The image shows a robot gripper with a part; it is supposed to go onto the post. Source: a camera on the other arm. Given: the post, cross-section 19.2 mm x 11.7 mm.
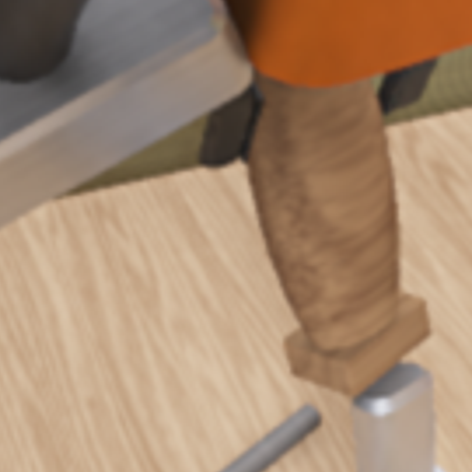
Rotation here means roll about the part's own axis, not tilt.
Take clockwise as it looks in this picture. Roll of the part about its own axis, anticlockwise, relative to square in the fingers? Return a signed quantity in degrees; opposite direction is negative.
17
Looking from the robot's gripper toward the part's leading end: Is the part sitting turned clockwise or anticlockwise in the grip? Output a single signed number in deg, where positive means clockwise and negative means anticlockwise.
-17
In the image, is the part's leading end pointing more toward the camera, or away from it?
away
